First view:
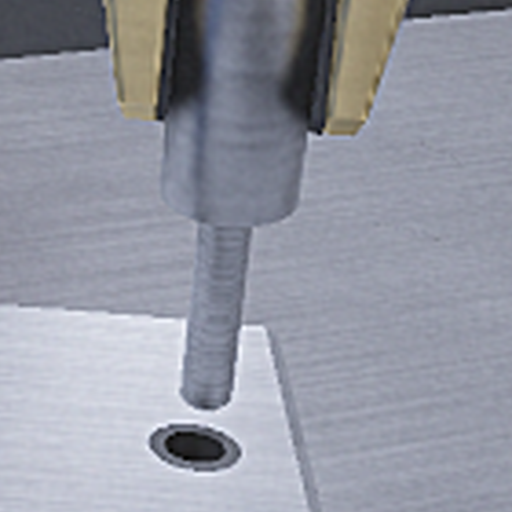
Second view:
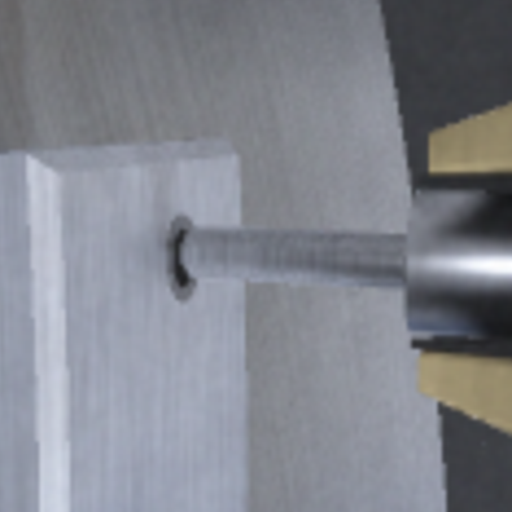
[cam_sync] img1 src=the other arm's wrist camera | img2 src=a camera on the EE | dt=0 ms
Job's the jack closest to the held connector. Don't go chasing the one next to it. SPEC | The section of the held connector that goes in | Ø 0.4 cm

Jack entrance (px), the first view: x=194, y=447
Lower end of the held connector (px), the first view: x=205, y=401
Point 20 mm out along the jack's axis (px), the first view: x=236, y=207
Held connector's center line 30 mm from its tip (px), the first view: x=246, y=41
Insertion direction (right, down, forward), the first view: [-0.07, 0.86, 0.51]
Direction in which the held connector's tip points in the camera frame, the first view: [-0.01, 0.82, 0.57]
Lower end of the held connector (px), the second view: x=187, y=251
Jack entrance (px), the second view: x=182, y=258
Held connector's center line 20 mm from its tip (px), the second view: x=441, y=263
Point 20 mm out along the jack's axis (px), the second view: x=424, y=255
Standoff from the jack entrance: 2 mm
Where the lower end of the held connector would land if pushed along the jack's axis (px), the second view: x=164, y=251
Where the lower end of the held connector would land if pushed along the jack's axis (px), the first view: x=201, y=423
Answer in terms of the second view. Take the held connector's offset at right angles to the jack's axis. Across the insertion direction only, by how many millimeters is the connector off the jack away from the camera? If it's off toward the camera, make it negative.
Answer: -4 mm
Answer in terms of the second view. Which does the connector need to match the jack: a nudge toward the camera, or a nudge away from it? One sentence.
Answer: It needs a nudge away from the camera.
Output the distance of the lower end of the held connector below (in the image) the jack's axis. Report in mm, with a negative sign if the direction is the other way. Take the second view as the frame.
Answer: 0
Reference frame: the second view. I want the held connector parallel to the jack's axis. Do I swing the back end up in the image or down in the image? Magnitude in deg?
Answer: Up, 3°
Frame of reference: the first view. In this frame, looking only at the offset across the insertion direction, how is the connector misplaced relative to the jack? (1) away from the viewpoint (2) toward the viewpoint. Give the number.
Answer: 1
